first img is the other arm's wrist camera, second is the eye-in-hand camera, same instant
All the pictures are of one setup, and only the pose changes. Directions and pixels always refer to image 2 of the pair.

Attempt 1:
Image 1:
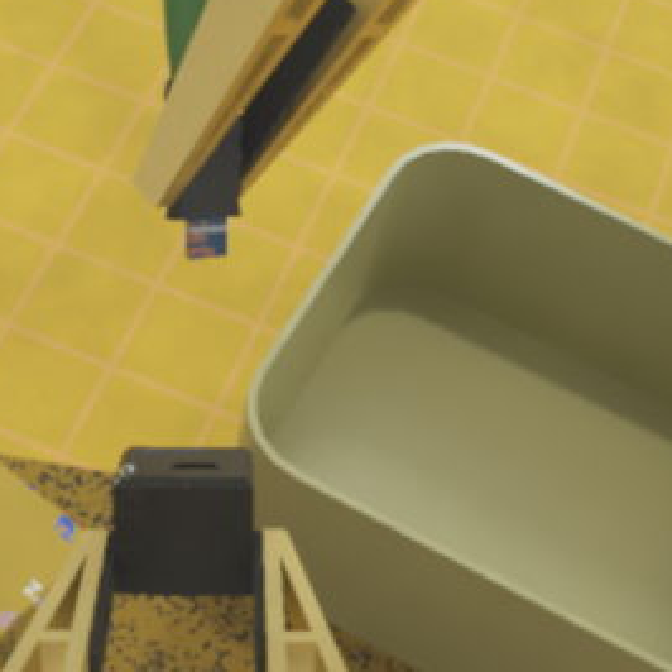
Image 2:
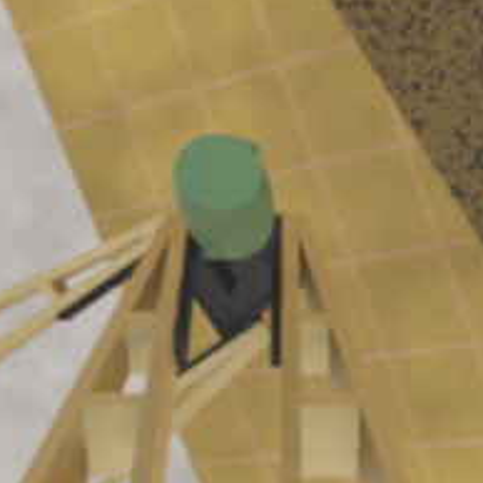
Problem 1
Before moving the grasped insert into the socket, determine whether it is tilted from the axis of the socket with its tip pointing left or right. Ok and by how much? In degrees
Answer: 0°
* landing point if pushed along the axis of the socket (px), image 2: [243, 269]
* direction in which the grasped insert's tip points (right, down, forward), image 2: [-0.02, 0.15, 0.99]

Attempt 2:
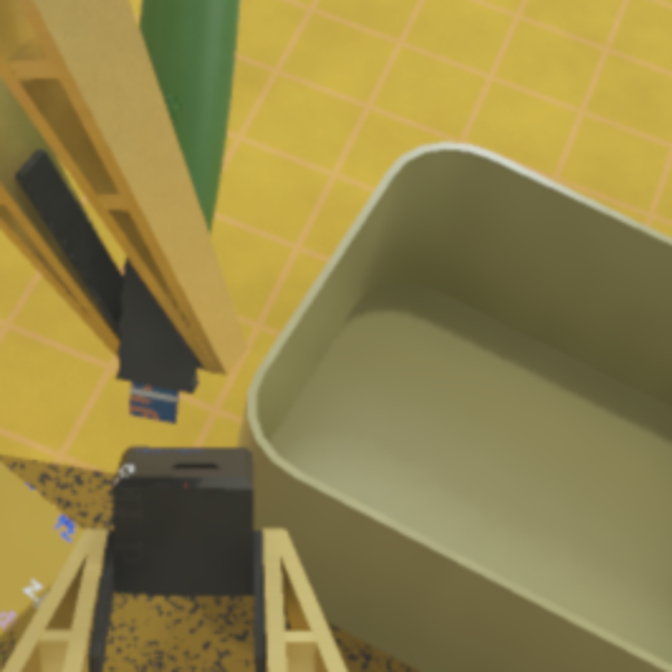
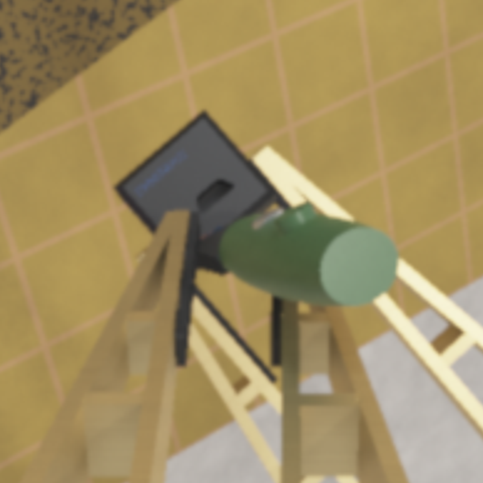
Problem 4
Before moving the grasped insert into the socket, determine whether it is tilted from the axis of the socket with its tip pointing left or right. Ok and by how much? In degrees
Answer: left, 15°
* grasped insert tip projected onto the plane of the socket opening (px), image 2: [212, 244]
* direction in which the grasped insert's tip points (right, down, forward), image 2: [-0.31, -0.02, 0.95]

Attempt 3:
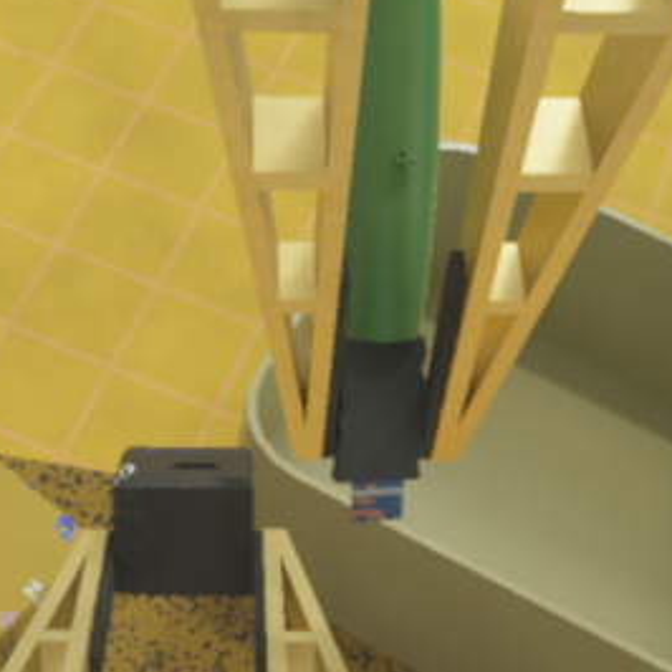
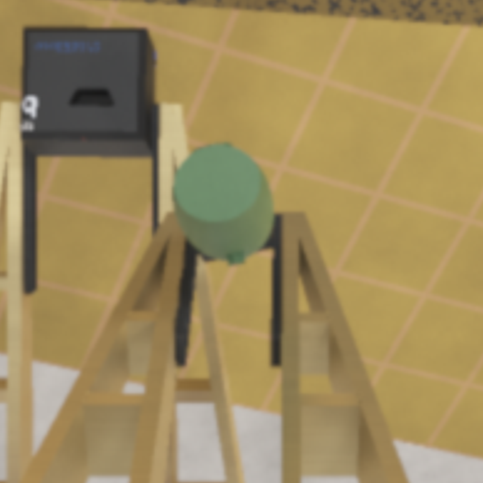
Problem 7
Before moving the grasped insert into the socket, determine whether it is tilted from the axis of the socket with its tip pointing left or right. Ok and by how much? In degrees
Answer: 0°
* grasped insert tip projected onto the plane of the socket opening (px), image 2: [238, 248]
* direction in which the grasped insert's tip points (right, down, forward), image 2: [-0.02, 0.13, 0.99]

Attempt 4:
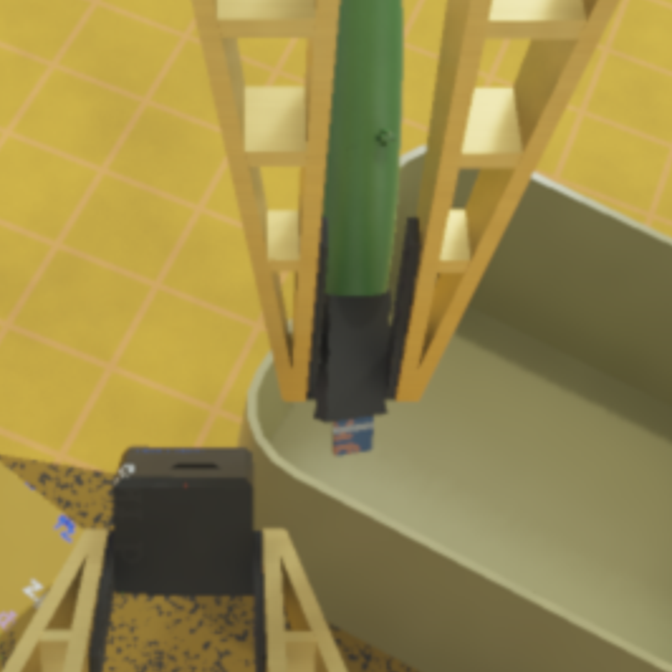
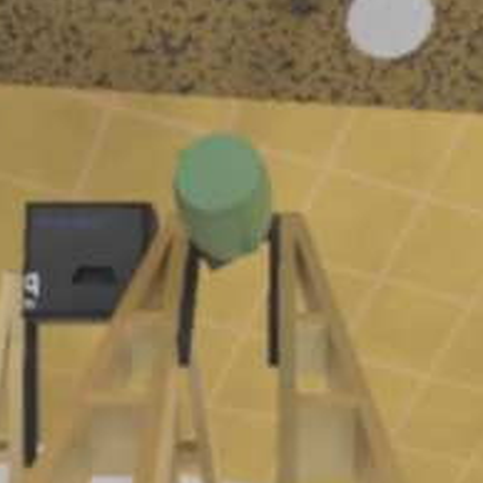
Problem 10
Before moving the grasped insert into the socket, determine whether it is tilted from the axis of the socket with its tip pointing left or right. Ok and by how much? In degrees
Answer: 0°
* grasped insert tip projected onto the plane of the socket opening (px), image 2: [238, 250]
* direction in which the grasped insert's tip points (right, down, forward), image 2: [-0.02, 0.15, 0.99]

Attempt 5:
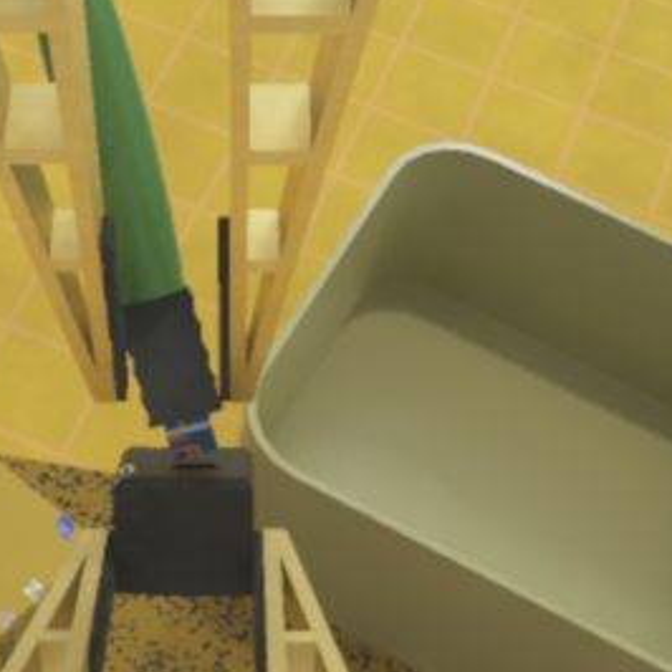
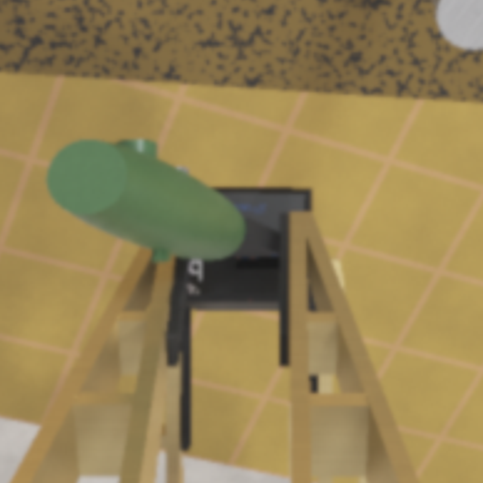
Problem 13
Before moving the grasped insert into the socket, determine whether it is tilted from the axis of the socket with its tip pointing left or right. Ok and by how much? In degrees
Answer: right, 15°
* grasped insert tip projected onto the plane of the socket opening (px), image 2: [258, 250]
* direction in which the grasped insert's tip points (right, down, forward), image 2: [0.23, 0.14, 0.96]

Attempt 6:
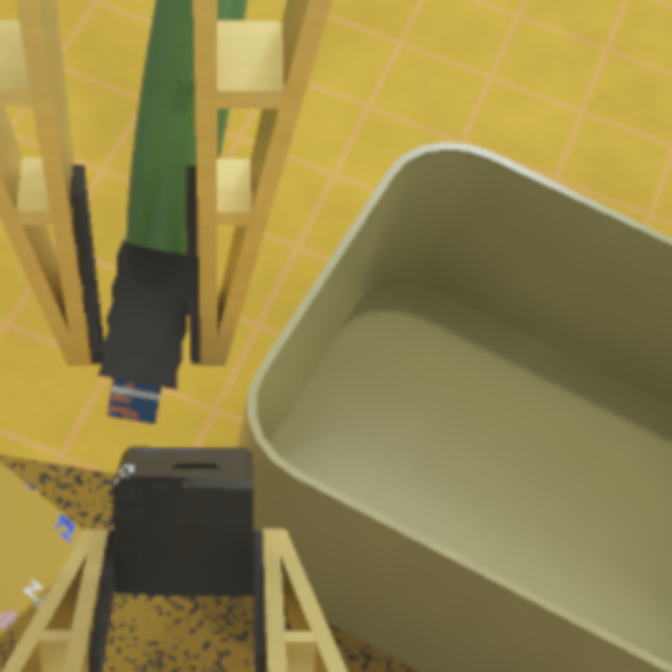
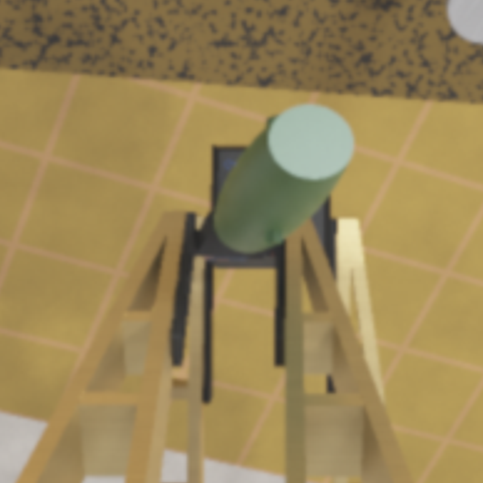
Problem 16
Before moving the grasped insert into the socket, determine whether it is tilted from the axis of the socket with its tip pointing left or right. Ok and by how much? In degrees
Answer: left, 10°
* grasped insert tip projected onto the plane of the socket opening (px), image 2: [226, 260]
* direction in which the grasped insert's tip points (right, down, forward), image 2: [-0.20, 0.21, 0.96]
